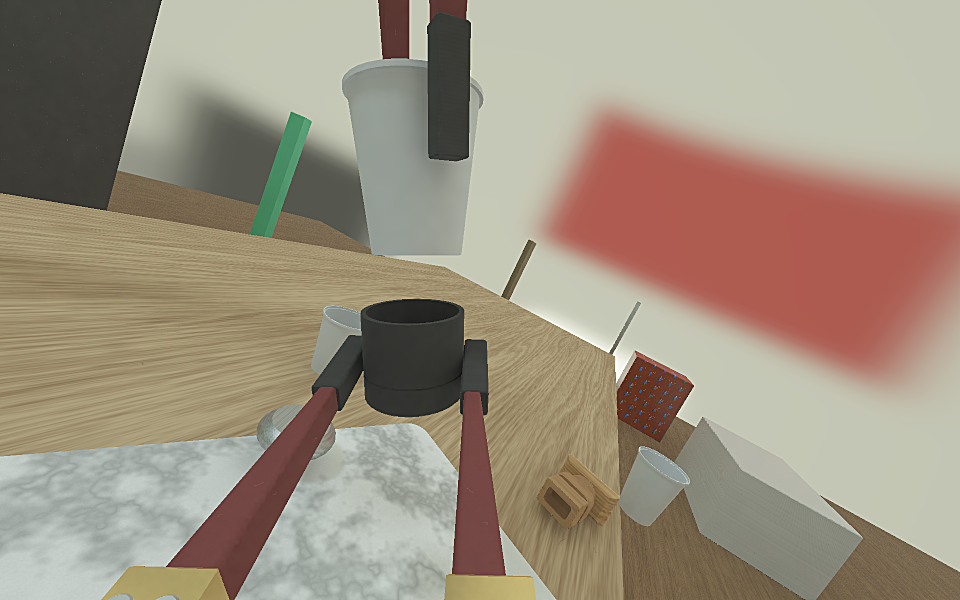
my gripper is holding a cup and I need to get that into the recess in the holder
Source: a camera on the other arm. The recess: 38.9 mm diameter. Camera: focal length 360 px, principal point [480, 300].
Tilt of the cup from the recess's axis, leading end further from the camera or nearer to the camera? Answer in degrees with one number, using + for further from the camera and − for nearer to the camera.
-5
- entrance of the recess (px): [413, 310]
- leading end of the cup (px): [417, 254]
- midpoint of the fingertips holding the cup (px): [419, 167]
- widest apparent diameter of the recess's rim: 93 px
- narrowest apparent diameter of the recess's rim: 24 px
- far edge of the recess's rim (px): [413, 299]
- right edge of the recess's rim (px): [459, 309]
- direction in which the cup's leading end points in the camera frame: [-0.01, 0.99, 0.14]
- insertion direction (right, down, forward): [-0.02, 0.97, 0.23]
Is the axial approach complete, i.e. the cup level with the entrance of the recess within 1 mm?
no
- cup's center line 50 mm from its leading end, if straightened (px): [415, 123]
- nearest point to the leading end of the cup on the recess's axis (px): [412, 254]
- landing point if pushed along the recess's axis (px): [418, 309]
